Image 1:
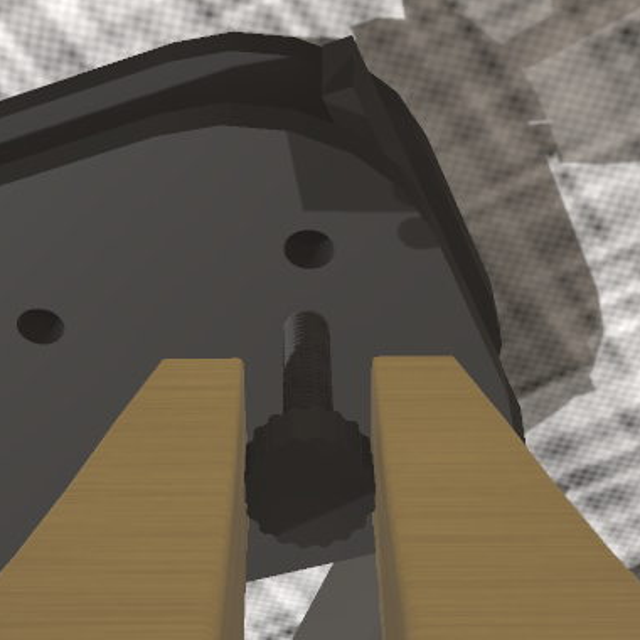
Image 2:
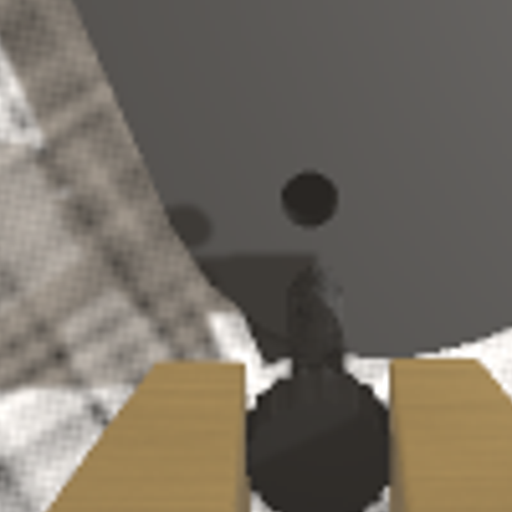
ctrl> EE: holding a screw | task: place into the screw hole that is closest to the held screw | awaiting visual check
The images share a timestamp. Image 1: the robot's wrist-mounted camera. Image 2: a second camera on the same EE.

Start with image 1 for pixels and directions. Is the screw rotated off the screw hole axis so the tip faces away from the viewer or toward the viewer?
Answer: away
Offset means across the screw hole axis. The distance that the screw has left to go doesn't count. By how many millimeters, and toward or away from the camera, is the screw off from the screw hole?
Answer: 3 mm toward the camera.
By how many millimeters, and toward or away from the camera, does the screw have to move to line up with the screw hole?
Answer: 3 mm away from the camera.
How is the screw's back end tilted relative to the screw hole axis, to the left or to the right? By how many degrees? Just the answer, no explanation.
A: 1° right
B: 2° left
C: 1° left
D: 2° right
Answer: D
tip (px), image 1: [306, 329]
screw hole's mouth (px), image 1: [309, 249]
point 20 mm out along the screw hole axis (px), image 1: [304, 411]
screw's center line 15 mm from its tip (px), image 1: [308, 439]
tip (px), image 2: [315, 288]
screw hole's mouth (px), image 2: [309, 199]
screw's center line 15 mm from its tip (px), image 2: [318, 406]
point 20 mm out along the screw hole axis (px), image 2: [320, 279]
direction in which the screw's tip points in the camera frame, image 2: [0.03, -0.35, 0.94]
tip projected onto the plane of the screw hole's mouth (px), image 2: [309, 233]
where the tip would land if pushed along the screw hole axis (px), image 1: [309, 225]
